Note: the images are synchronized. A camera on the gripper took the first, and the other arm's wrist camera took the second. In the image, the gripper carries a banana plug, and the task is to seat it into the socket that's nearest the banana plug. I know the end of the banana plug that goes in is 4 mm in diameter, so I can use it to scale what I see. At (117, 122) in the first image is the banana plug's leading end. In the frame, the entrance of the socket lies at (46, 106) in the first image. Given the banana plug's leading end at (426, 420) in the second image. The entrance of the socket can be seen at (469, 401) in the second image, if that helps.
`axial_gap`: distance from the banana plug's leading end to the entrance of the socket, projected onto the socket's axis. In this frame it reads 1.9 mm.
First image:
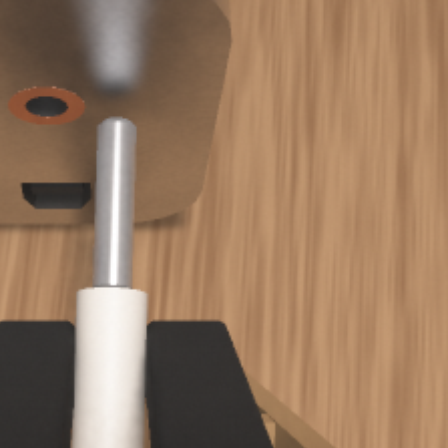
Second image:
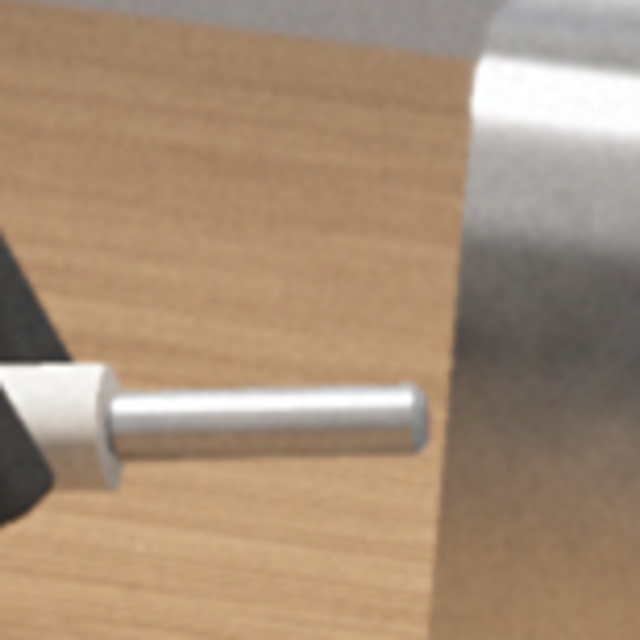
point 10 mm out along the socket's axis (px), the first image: (44, 195)
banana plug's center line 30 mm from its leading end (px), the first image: (108, 413)
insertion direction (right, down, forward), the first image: [0.00, -0.95, 0.30]
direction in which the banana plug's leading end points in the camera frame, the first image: [0.03, -0.99, 0.15]
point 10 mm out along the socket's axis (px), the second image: (299, 381)
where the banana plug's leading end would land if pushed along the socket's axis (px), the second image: (459, 424)
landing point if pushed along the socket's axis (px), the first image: (117, 105)
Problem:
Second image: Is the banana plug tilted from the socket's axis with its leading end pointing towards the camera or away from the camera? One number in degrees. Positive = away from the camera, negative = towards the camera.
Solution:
-3
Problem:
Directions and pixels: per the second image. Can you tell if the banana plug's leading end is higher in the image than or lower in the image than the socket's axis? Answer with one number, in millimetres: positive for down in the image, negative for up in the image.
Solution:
1
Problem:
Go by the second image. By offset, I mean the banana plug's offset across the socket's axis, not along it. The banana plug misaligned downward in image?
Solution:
Yes
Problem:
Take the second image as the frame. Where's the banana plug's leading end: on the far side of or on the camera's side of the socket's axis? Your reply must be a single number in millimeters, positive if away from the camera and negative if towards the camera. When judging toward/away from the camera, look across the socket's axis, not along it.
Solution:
-7
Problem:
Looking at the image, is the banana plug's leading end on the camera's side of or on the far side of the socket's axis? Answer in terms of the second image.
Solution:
camera's side
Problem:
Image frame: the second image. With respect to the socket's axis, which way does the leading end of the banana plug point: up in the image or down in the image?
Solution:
up
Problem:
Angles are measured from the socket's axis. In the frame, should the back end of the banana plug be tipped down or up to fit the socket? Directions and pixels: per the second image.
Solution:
up
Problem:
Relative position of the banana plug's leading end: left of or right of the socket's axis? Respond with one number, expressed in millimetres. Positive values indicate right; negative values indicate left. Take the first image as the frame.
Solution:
7
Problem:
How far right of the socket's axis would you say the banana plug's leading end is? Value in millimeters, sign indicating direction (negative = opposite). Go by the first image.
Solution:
7
